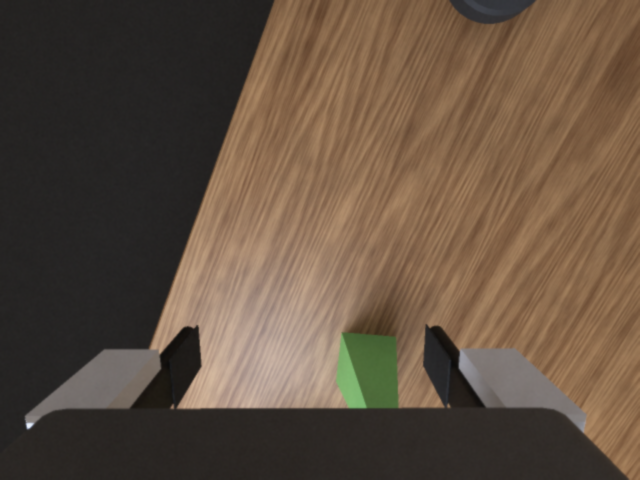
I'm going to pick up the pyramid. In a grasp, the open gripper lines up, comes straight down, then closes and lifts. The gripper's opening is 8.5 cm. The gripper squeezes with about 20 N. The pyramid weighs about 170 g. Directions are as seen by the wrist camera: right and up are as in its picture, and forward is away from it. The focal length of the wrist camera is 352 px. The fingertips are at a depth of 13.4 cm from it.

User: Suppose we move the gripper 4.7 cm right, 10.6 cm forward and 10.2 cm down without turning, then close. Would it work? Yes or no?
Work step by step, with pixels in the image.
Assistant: Open fingertips: (322, 448) and (446, 447)
Their height above the table: 13.2 cm
Way in: clear.
The fingers overlap it by 0.6 cm from their tips.
Width at the pads: 1.2 cm
Once gripped, the pads press on it about 10° from head-on.
Weight: about 170 g
Center of mass: (371, 383), 0.5 cm horizontally from the middle of where it's gripped
The pads can hold that.
Answer: Yes
